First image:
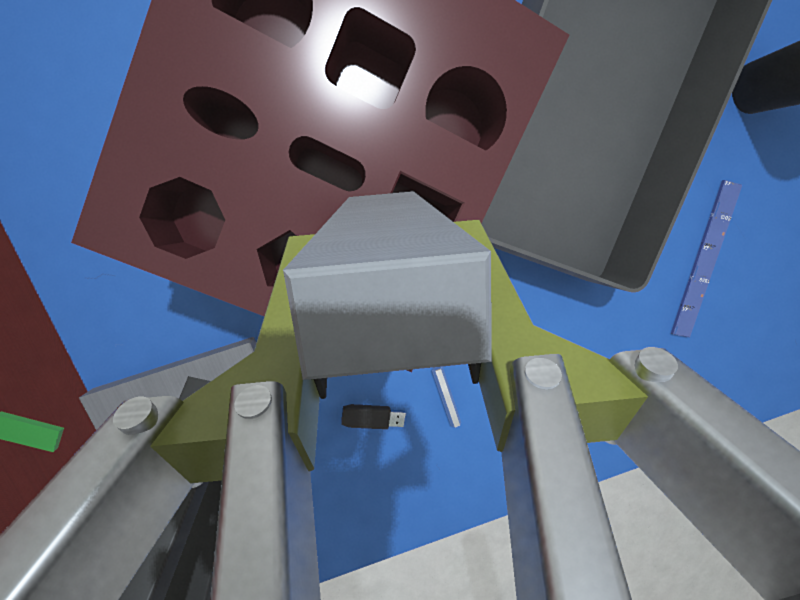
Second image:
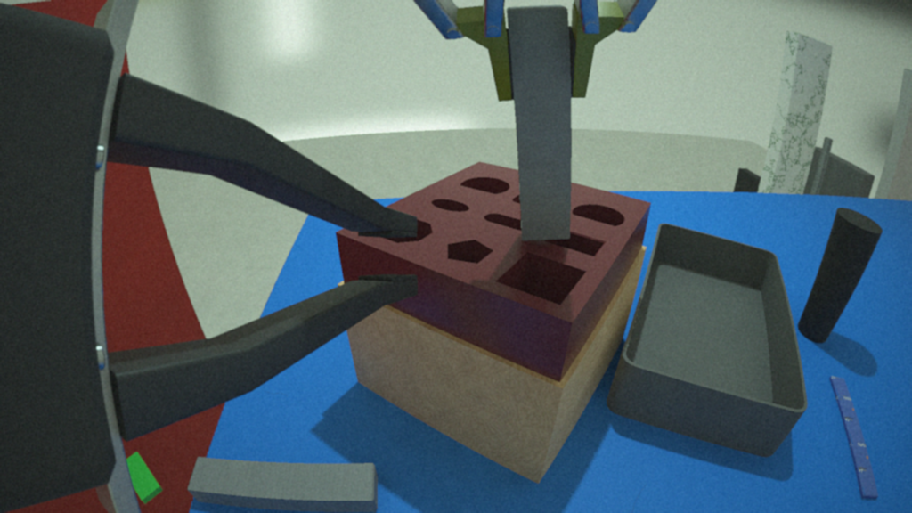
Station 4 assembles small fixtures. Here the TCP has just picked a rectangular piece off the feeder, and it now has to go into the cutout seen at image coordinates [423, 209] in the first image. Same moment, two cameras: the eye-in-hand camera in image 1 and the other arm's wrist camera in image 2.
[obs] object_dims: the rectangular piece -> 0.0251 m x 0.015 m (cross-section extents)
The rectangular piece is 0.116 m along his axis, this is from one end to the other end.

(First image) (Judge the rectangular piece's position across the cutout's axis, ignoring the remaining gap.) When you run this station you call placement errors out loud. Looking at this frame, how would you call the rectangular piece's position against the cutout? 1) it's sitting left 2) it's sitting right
1
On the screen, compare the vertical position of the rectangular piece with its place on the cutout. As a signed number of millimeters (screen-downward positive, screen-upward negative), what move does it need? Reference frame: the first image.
-1.6 mm
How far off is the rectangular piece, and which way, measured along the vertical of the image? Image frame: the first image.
1.6 mm toward the bottom
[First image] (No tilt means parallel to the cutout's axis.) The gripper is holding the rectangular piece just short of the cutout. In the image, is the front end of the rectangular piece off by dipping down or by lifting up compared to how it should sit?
up
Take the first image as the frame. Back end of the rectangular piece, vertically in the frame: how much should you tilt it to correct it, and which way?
7°, up
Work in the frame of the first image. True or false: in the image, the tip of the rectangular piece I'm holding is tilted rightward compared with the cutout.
True
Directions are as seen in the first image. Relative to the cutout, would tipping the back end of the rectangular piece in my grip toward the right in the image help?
Yes
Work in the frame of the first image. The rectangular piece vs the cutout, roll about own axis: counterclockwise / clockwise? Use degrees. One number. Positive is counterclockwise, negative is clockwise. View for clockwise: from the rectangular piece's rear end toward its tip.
30
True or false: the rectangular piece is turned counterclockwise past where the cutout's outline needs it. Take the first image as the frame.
True
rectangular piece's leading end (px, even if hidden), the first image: [383, 213]
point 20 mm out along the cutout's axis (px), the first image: [433, 208]
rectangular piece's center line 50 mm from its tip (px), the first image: [385, 234]
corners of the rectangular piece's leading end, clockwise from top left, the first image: [351, 199], [411, 193], [413, 227], [355, 232]
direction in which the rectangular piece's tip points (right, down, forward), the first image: [-0.05, -0.32, 0.95]
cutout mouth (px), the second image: [574, 241]
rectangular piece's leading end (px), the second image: [544, 232]
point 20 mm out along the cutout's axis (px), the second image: [579, 207]
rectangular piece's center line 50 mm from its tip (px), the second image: [543, 145]
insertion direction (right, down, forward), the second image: [0.01, 0.86, 0.51]
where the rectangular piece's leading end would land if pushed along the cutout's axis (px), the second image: [544, 239]
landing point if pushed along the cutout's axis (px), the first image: [382, 213]
